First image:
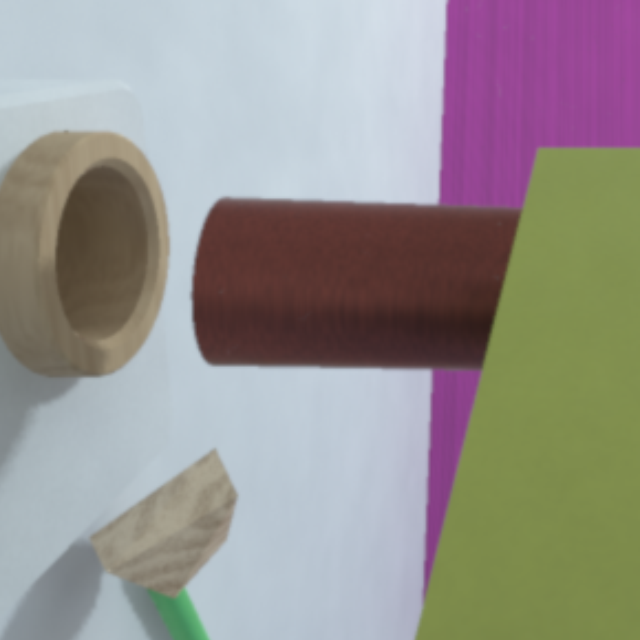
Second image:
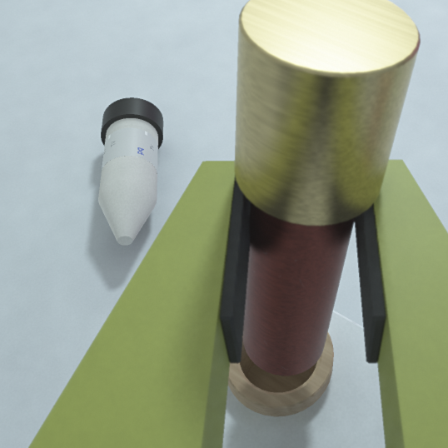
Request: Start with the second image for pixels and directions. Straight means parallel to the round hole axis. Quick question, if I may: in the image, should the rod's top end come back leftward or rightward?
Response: It should come back 5° leftward.
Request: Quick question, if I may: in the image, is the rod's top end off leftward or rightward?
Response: It is off 5° rightward.
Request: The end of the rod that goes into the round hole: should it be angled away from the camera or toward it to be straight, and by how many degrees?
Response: Away from the camera, 2°
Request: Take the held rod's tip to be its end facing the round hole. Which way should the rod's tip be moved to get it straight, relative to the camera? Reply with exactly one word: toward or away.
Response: away
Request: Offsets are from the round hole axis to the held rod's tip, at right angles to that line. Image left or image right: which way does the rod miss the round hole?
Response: Image right
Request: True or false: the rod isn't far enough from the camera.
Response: True
